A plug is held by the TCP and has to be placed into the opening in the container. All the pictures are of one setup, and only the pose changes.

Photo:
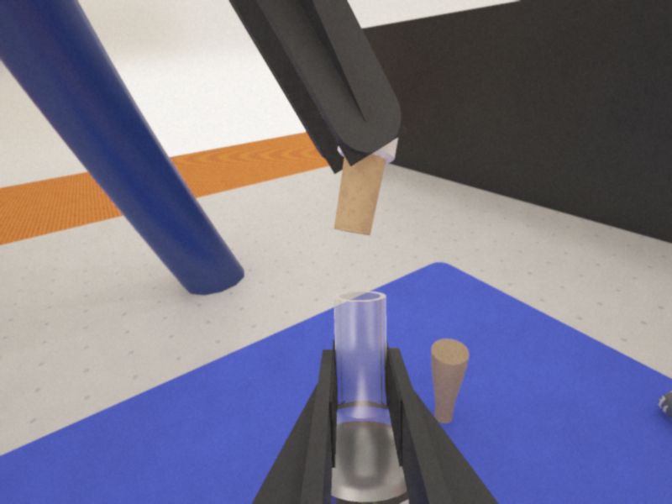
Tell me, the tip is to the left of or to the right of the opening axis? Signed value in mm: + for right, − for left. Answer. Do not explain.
-2.0

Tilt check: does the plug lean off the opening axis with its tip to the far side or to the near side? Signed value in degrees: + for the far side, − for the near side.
-3

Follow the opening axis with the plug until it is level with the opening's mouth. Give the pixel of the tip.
(353, 298)

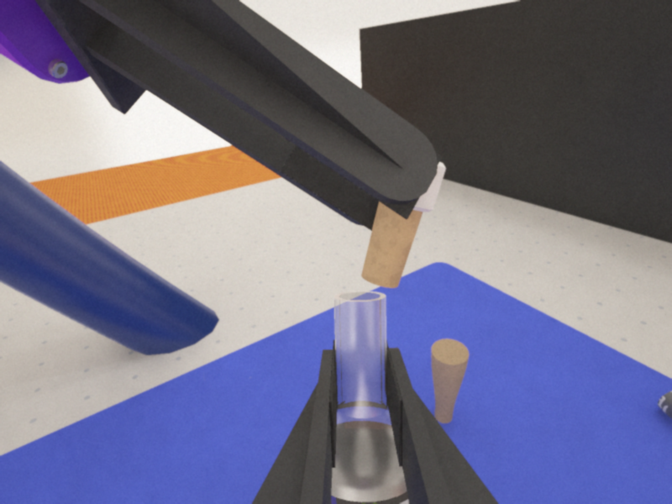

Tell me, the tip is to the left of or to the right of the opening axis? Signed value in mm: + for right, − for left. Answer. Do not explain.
6.2

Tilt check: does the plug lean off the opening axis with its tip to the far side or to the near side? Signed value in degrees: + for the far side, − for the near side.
8

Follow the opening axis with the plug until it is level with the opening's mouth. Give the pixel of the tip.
(380, 301)

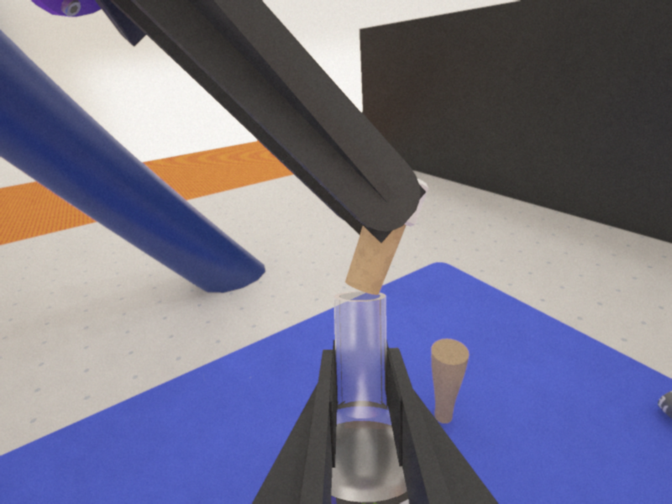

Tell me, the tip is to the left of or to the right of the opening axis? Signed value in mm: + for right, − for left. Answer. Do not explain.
0.7

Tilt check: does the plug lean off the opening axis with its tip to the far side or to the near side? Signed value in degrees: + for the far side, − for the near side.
1

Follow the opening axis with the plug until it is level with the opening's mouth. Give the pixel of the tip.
(362, 297)

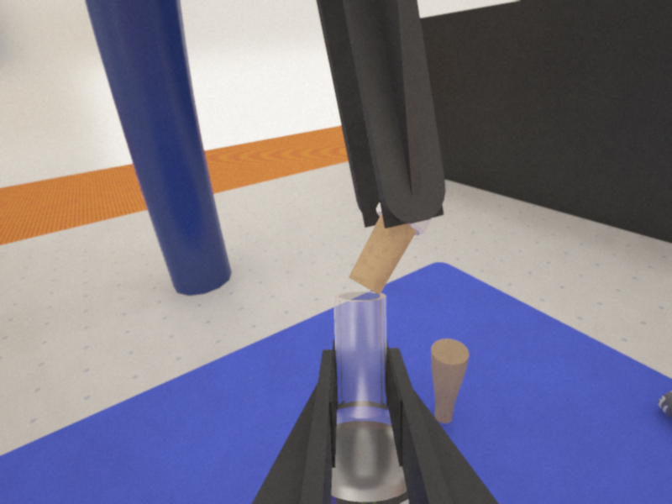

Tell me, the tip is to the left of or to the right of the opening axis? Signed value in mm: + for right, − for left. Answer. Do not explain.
1.4

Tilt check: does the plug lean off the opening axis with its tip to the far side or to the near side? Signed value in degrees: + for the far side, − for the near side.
-11

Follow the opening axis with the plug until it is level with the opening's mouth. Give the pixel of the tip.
(364, 296)

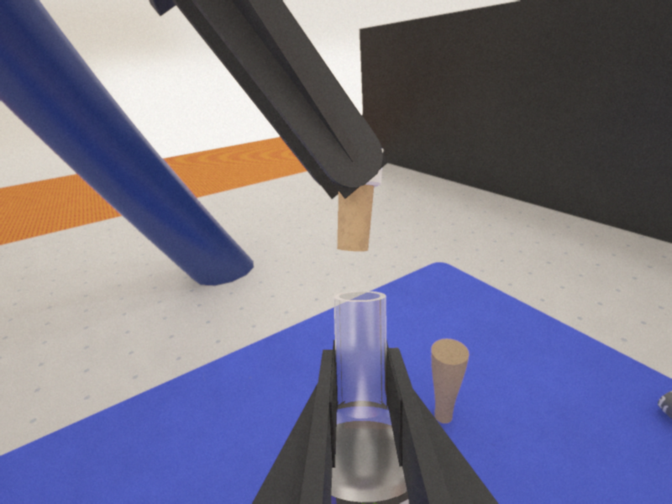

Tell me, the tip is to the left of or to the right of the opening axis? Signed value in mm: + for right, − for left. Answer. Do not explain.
-2.1

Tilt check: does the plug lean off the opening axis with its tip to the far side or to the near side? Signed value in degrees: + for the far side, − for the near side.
2

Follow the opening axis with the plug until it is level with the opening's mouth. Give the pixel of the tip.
(353, 287)

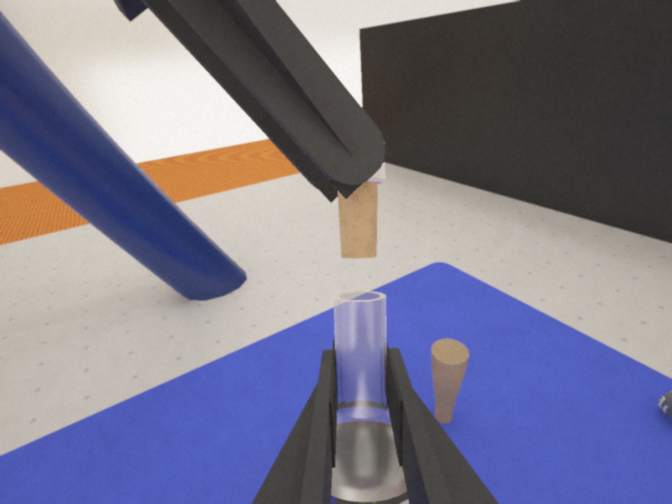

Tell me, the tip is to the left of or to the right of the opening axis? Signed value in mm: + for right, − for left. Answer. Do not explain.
0.0

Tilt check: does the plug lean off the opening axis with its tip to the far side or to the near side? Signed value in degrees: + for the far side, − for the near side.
0

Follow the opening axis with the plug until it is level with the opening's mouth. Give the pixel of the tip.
(359, 296)

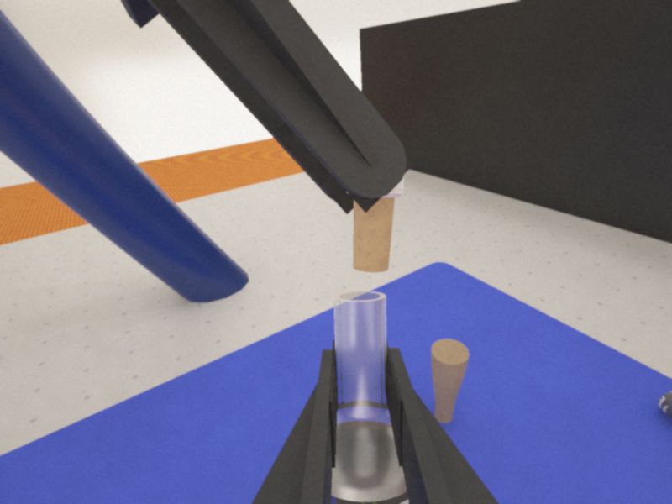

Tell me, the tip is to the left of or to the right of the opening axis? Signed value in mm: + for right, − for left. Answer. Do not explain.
3.7

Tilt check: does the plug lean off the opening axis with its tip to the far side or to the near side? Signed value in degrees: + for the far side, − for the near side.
7

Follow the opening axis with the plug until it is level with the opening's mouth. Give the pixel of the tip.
(371, 295)

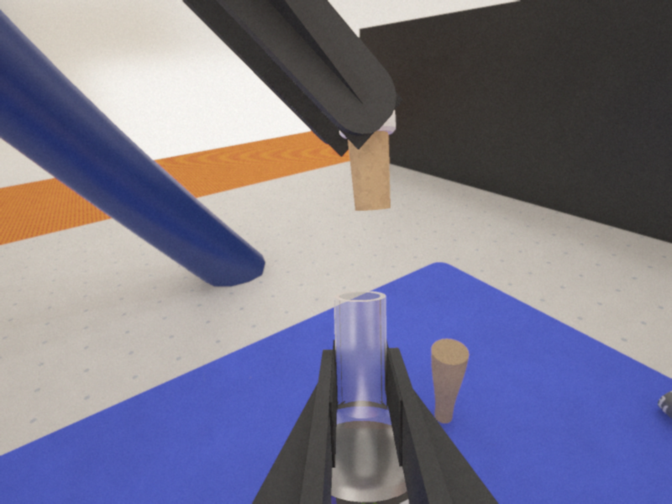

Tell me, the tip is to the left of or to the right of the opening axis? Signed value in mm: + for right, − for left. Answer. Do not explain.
4.7

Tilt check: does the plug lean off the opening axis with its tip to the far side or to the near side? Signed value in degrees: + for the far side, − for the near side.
5

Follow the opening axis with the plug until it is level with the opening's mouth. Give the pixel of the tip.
(374, 294)
